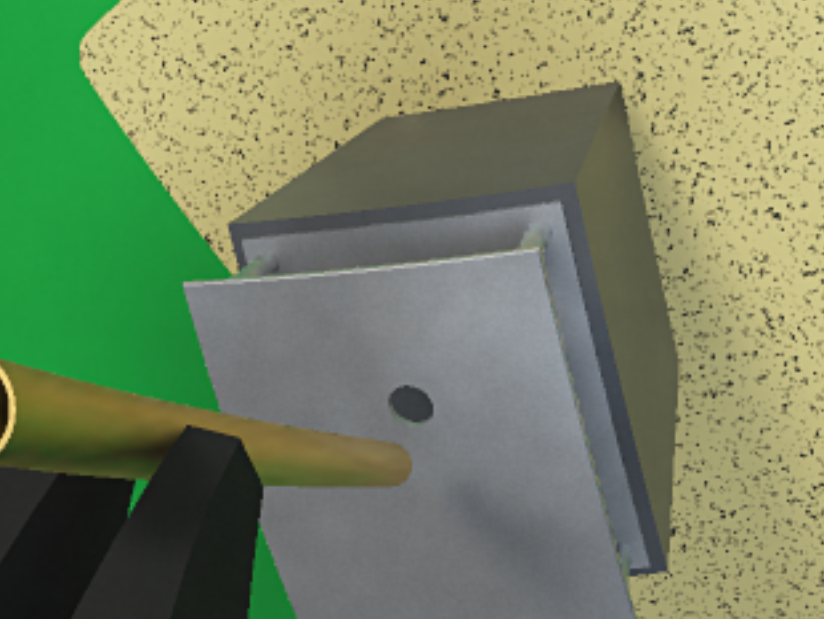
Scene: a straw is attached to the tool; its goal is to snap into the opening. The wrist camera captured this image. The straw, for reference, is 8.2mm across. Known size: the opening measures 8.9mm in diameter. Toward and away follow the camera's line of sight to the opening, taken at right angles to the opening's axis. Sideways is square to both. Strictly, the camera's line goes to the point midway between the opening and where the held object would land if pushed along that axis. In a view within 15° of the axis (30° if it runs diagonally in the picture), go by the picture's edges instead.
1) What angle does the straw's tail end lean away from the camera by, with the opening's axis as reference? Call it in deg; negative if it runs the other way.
-28
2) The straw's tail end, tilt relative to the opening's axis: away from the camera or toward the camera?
Toward
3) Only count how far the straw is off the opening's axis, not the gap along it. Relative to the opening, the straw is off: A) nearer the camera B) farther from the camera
B
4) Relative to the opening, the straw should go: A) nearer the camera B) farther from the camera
A
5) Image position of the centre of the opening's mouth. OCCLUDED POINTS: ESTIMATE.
(410, 406)
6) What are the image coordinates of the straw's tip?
(389, 464)
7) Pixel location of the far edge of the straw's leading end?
(375, 481)
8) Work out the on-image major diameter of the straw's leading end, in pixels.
47 px
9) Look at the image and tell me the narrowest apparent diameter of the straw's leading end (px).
44 px
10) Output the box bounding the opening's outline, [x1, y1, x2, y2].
[388, 385, 433, 426]
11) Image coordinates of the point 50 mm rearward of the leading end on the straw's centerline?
(294, 456)
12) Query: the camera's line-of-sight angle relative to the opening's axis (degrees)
31 degrees
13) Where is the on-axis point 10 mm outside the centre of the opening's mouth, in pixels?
(397, 429)
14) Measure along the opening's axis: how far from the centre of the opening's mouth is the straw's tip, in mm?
20 mm
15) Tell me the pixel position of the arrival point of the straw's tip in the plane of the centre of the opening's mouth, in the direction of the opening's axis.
(416, 414)
